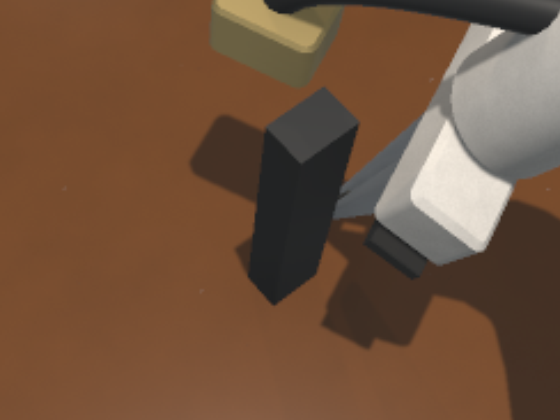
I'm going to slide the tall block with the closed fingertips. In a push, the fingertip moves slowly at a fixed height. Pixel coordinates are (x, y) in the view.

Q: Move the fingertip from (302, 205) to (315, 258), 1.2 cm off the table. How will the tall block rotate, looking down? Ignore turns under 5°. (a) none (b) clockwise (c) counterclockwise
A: b
